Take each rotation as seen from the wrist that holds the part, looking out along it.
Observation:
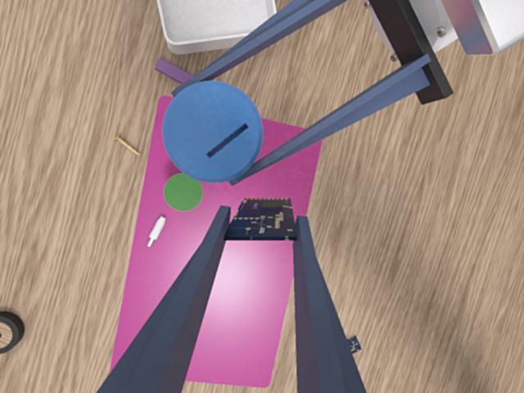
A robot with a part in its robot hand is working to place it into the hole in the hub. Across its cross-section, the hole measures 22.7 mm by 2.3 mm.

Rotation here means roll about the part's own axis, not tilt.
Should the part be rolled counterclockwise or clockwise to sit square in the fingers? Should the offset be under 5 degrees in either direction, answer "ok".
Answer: Clockwise

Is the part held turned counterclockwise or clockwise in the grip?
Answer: Counterclockwise
